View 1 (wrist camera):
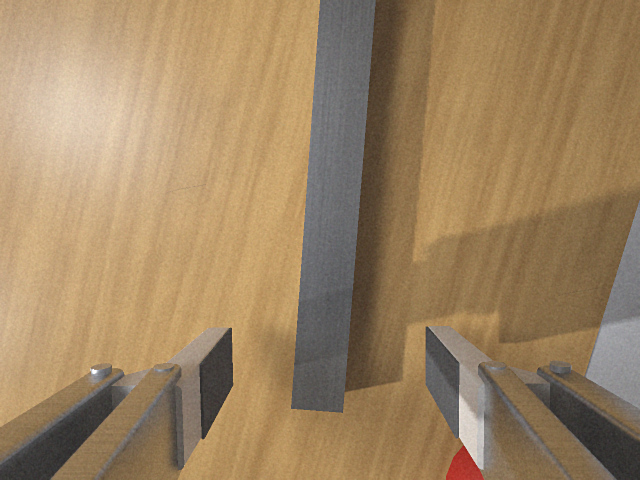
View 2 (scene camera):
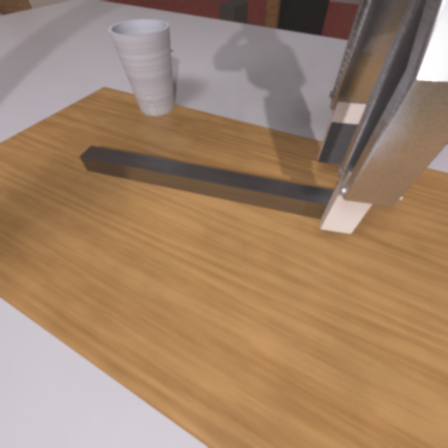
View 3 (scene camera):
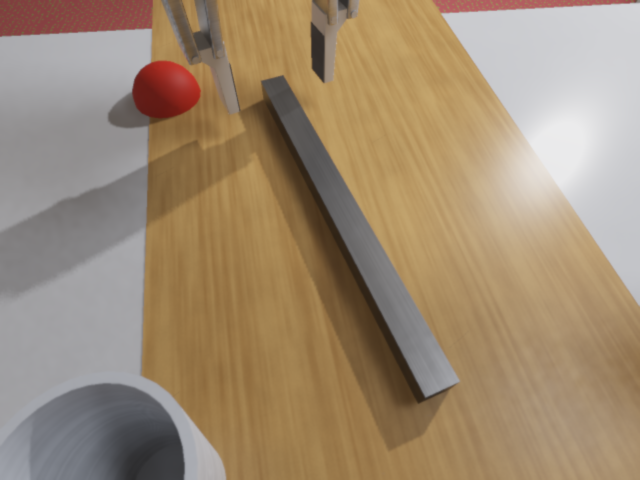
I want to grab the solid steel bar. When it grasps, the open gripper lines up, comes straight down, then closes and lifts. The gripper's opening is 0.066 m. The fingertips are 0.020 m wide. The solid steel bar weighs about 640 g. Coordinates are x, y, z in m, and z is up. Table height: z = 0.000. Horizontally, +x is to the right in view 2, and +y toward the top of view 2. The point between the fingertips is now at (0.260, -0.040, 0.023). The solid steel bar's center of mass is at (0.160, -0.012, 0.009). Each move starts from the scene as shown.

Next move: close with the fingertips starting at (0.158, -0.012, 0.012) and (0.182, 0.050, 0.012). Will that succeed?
No

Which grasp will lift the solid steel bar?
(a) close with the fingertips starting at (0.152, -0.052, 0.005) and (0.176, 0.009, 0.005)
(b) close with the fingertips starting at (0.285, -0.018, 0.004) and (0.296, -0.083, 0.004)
(a)

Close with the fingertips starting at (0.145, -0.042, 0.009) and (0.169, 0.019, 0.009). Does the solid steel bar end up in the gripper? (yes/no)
yes

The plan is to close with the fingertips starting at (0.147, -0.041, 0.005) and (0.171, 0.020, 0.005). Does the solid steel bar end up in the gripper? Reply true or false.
true
